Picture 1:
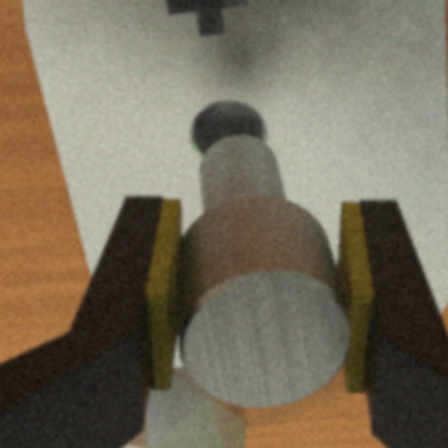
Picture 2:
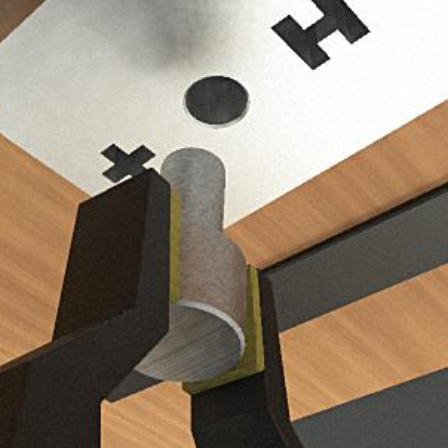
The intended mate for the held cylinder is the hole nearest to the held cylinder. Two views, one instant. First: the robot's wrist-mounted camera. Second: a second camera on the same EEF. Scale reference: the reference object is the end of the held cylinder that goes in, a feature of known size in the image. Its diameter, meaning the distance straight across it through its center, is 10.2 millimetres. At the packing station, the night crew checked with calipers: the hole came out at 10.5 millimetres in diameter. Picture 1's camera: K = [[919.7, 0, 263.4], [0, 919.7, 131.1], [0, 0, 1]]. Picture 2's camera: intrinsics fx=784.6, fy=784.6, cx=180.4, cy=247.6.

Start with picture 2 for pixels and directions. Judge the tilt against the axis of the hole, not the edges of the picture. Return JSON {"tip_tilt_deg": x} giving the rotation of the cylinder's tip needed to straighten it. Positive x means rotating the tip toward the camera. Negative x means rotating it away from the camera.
{"tip_tilt_deg": 4}

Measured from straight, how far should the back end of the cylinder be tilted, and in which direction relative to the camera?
4°, away from the camera

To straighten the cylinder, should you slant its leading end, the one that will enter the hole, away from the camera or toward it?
toward

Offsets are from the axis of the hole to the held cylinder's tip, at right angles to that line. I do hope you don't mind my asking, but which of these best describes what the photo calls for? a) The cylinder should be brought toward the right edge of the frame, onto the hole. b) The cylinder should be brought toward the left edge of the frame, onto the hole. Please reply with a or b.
a

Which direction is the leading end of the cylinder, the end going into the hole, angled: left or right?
right

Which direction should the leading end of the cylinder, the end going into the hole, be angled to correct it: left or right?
left

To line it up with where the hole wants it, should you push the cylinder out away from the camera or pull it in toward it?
Pull in
